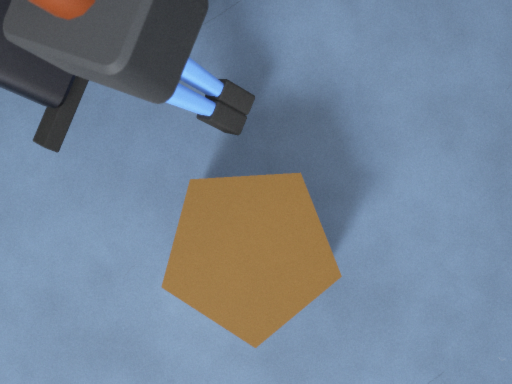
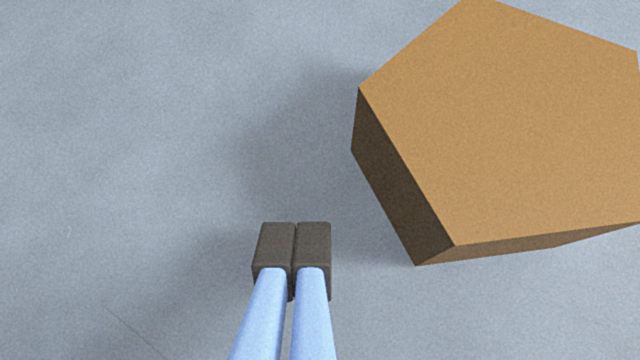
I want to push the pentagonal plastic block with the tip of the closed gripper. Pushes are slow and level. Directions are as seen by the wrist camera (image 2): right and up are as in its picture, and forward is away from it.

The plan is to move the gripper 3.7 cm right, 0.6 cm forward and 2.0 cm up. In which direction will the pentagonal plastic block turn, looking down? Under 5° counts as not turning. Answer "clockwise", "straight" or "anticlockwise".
straight

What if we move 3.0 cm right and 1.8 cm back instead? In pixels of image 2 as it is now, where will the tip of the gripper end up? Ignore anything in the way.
(408, 252)

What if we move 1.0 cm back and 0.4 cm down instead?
(295, 262)
